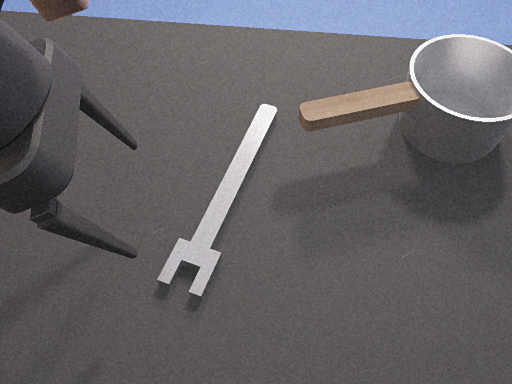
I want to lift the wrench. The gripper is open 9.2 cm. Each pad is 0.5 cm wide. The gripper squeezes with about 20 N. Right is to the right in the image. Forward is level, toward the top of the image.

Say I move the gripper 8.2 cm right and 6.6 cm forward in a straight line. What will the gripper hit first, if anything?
Nothing
